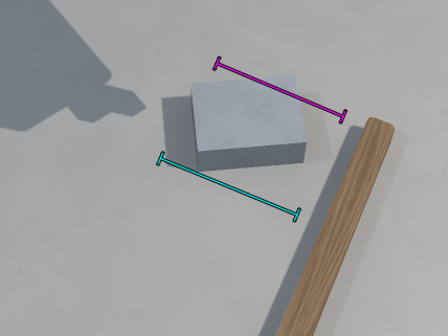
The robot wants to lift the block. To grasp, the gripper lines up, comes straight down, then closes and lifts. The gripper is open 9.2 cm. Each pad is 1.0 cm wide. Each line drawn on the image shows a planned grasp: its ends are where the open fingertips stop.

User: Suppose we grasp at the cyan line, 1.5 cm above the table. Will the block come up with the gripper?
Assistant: No
